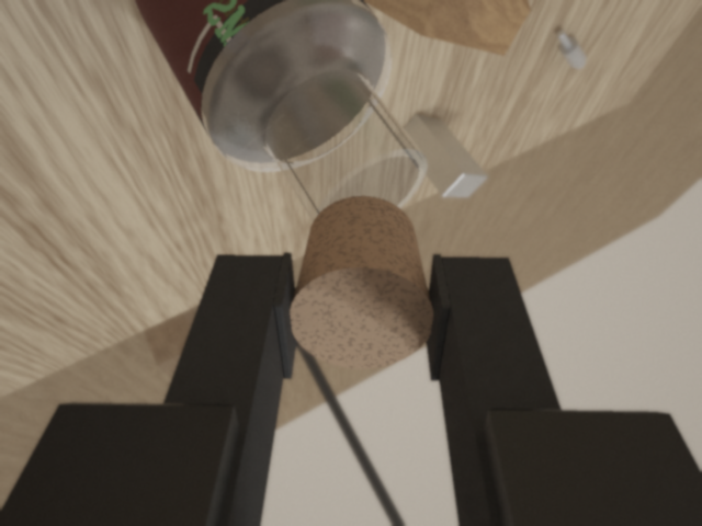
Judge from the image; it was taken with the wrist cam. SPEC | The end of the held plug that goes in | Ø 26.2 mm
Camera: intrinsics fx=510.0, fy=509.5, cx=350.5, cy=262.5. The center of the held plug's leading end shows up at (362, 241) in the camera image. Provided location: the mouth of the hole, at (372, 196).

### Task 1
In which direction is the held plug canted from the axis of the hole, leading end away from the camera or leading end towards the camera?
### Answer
away
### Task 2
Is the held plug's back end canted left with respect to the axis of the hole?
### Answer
yes
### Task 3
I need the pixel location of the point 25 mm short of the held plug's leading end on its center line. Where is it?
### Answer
(361, 319)
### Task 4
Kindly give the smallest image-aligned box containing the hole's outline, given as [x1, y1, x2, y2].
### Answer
[323, 156, 419, 232]
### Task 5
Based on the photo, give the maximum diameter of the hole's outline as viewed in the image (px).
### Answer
111 px
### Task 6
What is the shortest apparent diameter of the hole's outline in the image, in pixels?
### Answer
50 px
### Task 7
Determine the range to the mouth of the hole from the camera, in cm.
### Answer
12.4 cm
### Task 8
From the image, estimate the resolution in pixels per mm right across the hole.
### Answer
4.2
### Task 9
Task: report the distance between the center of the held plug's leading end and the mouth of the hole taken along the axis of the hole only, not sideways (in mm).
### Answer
9.3 mm
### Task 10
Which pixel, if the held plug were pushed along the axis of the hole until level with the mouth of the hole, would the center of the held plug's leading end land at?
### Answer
(342, 211)
